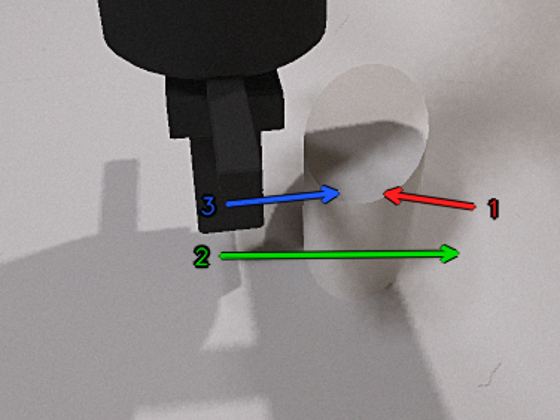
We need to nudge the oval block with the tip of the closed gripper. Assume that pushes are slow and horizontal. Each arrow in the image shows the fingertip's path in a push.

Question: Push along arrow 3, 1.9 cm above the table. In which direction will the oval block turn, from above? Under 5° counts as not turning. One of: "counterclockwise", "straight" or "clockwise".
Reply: counterclockwise
